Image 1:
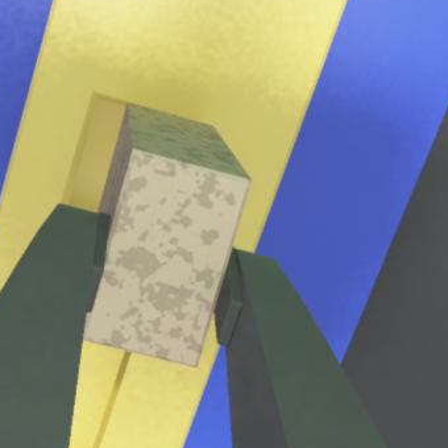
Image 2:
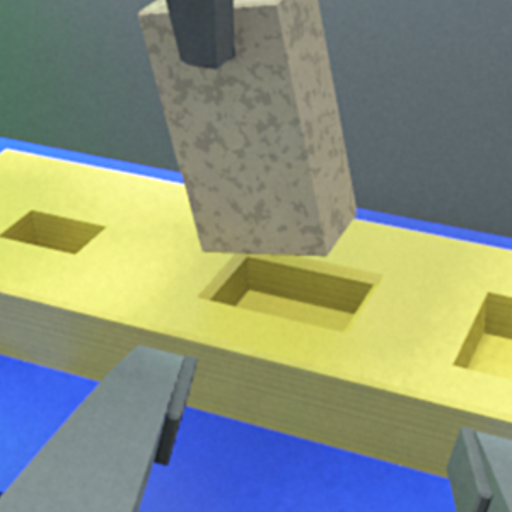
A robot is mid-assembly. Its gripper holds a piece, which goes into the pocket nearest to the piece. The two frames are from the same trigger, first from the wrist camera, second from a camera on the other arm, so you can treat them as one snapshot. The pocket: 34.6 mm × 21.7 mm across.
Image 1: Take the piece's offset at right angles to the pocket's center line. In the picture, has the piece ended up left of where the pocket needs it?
No

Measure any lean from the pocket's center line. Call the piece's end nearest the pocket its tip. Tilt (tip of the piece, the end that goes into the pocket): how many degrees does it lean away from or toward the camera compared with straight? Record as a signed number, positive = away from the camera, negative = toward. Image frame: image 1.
10°

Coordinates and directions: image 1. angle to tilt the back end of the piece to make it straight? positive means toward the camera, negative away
-10°

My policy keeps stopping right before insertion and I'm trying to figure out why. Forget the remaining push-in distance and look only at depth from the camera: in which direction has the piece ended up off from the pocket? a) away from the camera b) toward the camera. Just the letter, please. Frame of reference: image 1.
b

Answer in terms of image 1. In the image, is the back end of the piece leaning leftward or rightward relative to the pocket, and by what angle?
Rightward, 2°
